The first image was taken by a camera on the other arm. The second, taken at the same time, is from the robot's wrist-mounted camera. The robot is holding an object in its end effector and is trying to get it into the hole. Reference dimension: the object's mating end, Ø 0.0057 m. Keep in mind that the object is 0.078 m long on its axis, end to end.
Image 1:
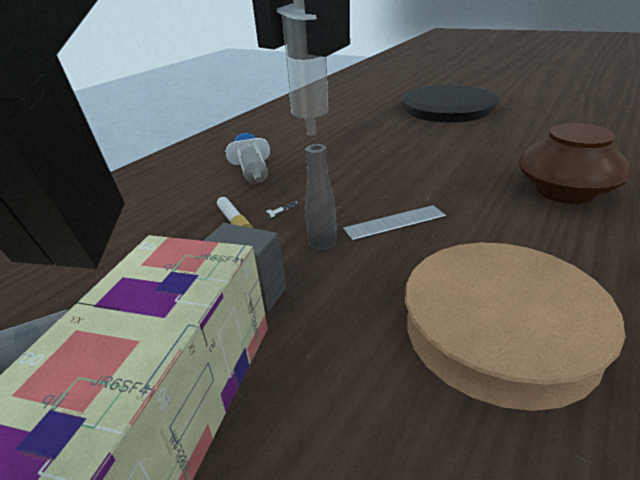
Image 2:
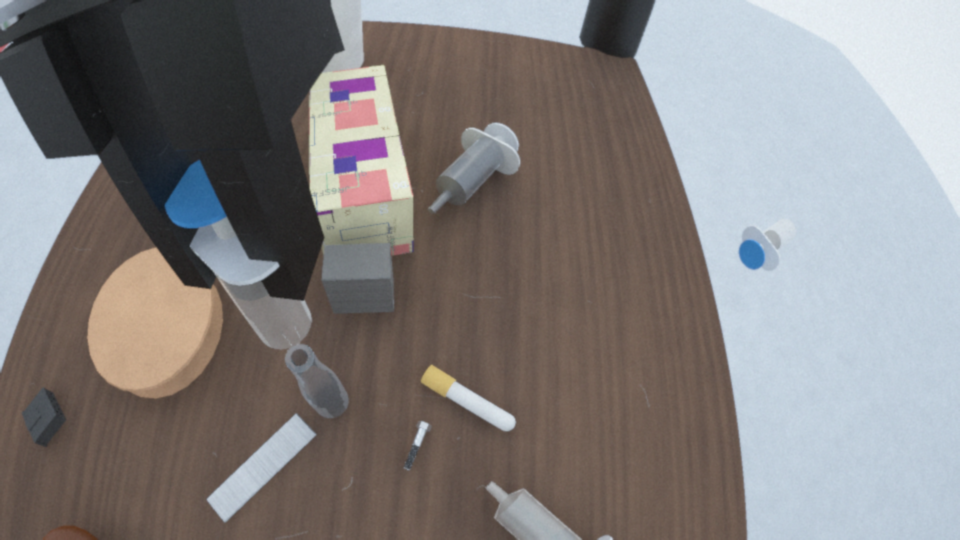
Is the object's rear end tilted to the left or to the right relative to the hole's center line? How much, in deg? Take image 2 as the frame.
left, 3 degrees
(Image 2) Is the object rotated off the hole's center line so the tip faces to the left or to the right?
right
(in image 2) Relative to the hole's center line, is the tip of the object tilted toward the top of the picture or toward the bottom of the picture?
down
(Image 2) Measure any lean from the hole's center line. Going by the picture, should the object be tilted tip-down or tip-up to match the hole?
tip-up
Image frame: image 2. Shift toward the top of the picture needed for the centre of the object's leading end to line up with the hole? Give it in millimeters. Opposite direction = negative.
-3.3
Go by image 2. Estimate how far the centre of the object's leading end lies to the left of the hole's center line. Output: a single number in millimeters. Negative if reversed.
-0.2
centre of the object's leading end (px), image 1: (311, 133)
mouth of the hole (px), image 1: (315, 147)
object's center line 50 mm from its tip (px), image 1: (304, 36)
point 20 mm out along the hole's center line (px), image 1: (313, 112)
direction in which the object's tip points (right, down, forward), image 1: [0.05, 0.78, 0.62]
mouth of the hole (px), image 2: (299, 357)
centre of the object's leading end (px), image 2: (295, 340)
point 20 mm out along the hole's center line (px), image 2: (285, 337)
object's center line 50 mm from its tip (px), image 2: (246, 257)
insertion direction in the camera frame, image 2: [-0.12, 0.52, 0.84]
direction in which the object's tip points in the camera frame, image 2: [-0.07, 0.58, 0.81]
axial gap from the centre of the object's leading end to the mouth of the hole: 9.2 mm
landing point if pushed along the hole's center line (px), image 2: (301, 349)
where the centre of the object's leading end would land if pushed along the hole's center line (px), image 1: (312, 149)
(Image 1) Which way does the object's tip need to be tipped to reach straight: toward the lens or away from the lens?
Toward the lens, by 5°.
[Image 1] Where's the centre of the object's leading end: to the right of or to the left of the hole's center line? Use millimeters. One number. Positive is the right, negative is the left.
-1.9
